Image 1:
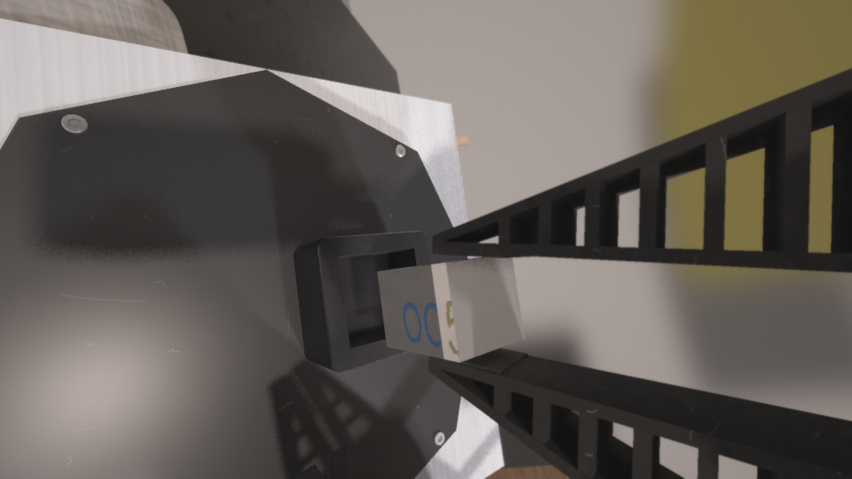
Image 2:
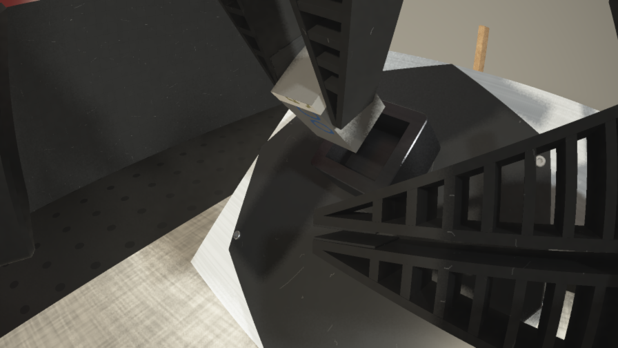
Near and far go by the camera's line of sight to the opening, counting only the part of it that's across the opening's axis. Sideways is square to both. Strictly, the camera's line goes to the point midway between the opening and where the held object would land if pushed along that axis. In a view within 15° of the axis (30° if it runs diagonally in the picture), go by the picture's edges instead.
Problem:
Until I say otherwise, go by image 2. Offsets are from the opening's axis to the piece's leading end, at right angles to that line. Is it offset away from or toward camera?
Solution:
Toward
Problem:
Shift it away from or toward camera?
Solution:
Away
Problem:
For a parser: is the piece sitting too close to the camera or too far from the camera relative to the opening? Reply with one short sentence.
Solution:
It is too close to the camera.
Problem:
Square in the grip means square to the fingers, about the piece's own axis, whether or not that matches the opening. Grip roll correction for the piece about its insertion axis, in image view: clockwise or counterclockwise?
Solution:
clockwise
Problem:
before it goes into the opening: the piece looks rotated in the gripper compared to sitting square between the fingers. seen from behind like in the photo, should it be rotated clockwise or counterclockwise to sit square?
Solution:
clockwise
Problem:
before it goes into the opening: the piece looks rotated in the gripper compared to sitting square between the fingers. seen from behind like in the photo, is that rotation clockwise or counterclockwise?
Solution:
counterclockwise
